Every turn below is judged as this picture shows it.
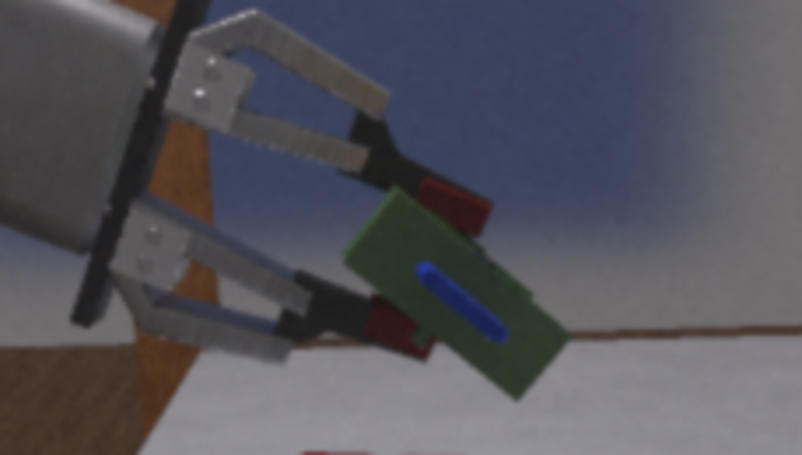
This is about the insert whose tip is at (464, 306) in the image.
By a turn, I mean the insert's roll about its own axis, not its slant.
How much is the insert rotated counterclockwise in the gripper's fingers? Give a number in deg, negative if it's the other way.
-17

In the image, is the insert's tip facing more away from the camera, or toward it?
Toward
